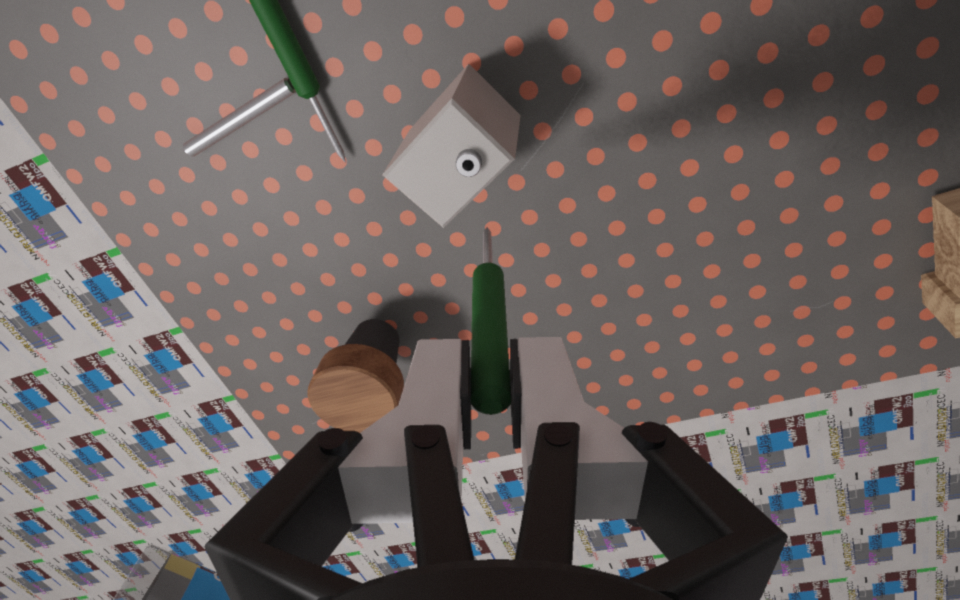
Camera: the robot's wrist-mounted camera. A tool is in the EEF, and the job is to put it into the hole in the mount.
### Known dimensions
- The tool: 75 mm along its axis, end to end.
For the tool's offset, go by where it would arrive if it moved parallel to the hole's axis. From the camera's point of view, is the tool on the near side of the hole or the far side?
The far side.
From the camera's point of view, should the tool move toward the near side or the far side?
Toward the near side.
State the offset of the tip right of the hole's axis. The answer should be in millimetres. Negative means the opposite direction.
9.5
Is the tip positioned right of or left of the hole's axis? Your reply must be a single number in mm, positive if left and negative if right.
-9.5
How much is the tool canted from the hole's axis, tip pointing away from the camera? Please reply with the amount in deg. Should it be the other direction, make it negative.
0
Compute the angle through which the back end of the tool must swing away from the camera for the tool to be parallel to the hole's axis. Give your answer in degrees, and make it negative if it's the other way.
0
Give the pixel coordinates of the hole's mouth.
[468, 165]
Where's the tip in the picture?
[487, 227]
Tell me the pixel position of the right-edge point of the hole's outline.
[474, 166]
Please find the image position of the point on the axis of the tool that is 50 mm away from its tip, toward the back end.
[489, 329]
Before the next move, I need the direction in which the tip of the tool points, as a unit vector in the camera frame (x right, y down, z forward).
[0.00, -0.57, 0.82]
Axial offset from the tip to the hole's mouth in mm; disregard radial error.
1.6 mm
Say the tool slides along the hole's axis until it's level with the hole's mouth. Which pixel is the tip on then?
[487, 224]
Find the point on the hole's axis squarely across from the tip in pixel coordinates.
[467, 167]
